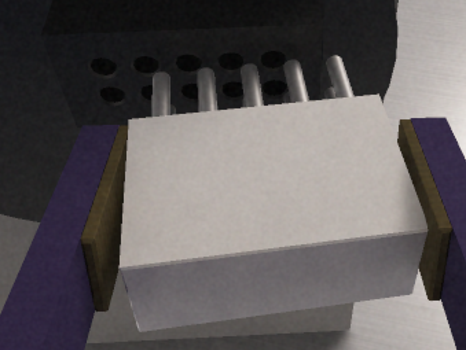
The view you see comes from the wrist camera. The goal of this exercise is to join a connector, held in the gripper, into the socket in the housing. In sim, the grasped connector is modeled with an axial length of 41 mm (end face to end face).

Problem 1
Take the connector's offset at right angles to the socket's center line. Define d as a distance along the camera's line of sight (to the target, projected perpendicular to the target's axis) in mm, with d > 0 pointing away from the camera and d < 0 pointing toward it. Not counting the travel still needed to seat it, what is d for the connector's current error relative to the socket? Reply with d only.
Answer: -2
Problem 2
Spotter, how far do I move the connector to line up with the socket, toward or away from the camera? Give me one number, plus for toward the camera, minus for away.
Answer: -2 mm
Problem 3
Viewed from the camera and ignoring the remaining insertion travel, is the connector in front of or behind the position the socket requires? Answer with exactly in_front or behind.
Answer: in_front
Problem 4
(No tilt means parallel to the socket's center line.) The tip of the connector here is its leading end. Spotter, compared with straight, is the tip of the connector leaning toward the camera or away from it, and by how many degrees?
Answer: Away from the camera, 5°
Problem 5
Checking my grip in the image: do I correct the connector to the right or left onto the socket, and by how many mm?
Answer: Left, 11 mm
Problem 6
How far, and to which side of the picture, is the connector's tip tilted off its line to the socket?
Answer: 5° to the left
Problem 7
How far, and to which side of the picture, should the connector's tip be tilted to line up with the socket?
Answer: 5° to the right
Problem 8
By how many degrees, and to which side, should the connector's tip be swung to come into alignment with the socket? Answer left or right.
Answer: 5 degrees, right
